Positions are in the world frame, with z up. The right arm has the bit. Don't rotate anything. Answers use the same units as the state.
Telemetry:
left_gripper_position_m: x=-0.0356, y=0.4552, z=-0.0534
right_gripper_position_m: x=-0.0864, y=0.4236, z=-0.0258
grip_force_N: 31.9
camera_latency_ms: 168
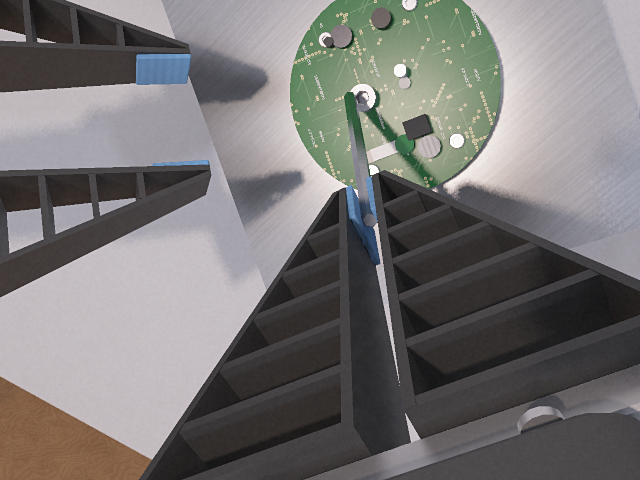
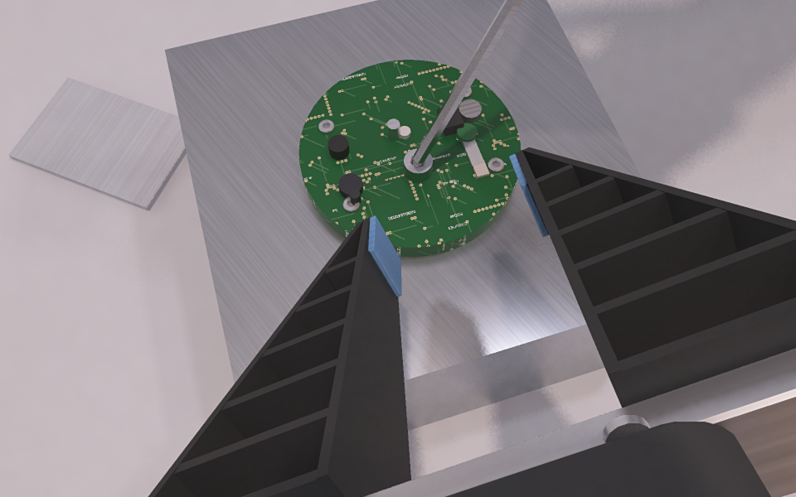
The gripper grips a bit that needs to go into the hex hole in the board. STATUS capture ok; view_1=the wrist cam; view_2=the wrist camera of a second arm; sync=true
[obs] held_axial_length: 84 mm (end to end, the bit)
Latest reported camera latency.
168 ms
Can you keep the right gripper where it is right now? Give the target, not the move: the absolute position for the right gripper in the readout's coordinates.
x=-0.0864, y=0.4236, z=-0.0258
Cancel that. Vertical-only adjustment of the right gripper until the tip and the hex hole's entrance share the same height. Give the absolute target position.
x=-0.0864, y=0.4236, z=-0.0313
